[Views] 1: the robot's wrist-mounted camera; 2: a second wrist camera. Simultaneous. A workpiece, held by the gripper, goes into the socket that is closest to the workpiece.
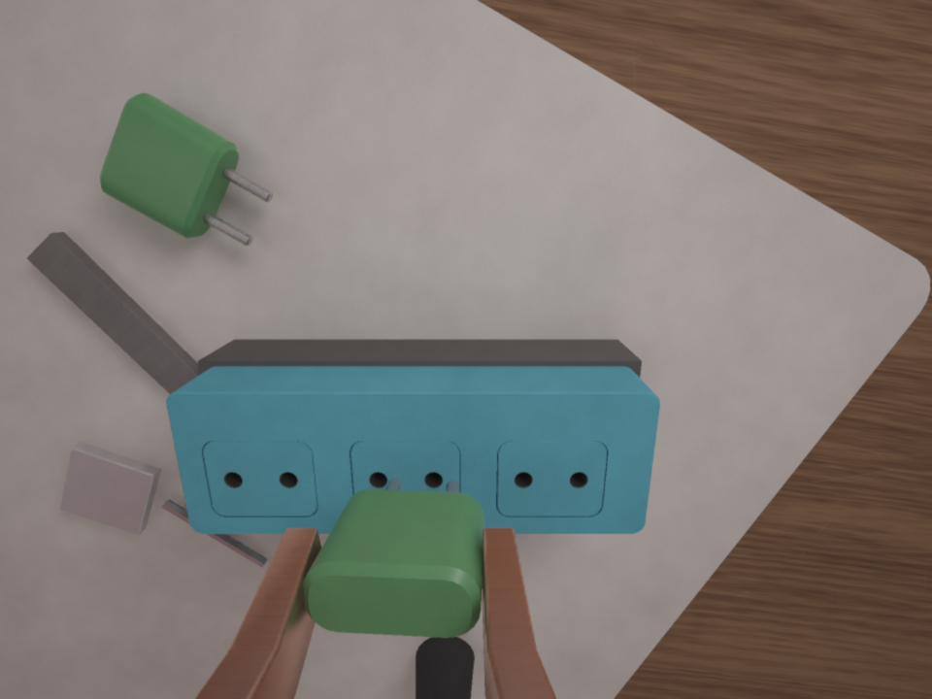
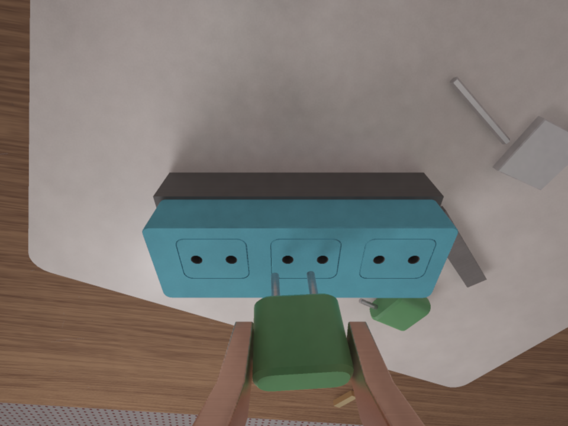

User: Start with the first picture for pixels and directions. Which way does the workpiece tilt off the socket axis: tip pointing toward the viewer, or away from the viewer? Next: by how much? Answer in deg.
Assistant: 3.1° away
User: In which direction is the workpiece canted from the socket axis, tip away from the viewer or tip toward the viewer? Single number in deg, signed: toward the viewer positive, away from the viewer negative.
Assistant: -3.1
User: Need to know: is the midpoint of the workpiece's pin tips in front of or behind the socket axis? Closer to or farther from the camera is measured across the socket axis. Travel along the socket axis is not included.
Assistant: In front
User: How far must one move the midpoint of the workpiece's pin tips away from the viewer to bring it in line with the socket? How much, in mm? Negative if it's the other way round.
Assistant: 4.3
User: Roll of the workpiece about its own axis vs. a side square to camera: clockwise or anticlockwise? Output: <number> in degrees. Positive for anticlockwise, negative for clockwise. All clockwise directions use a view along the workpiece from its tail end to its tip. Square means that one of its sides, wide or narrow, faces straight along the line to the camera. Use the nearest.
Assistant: 15.5
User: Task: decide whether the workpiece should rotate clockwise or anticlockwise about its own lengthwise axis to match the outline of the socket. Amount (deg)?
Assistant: 0.0°
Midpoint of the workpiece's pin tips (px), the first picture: (424,484)
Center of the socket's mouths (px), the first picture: (406,480)
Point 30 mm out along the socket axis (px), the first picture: (393,538)
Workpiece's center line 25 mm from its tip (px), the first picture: (411,529)
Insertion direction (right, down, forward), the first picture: [0.00, -0.29, 0.96]
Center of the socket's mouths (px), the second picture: (305,259)
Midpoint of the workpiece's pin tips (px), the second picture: (292,273)
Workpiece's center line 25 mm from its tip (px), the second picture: (297,316)
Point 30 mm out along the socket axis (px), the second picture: (308,305)
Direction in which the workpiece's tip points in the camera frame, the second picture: [-0.06, -0.63, 0.78]
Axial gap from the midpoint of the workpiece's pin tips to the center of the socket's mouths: 7.5 mm
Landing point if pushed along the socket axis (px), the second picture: (292,263)
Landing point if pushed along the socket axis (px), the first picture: (426,472)
